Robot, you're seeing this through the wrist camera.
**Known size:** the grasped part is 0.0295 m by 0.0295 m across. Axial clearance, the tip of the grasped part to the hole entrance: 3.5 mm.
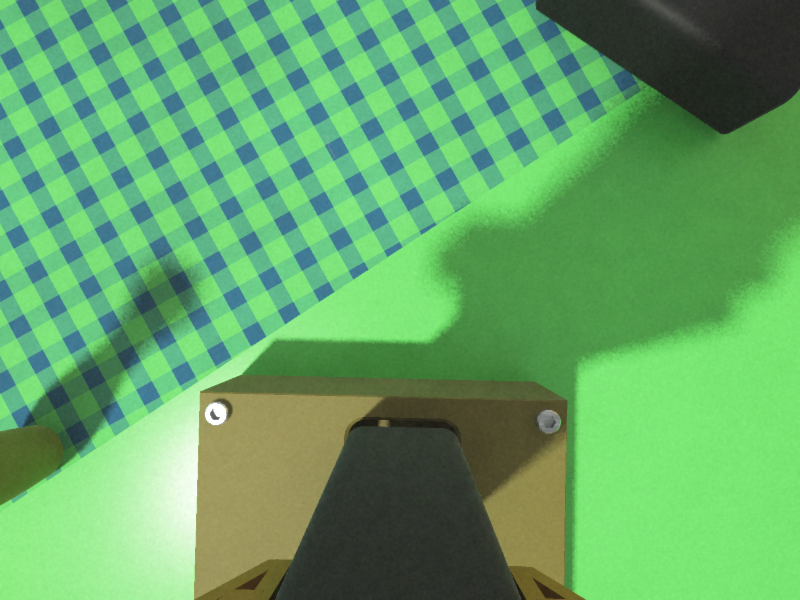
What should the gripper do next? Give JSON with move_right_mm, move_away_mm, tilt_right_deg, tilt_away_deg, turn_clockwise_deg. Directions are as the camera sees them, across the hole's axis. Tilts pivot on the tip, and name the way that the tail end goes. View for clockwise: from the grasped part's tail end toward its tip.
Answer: {"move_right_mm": 0.0, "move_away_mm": -0.1, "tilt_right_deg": 0, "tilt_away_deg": 0, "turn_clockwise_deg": 0}
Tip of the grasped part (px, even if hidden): (401, 482)
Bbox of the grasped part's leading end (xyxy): [348, 429, 454, 536]
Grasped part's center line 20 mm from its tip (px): (401, 518)
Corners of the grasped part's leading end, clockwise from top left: (351, 429), (454, 431), (452, 536), (348, 533)
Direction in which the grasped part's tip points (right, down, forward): [0.01, 0.01, 1.00]
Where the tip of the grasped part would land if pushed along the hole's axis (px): (401, 477)
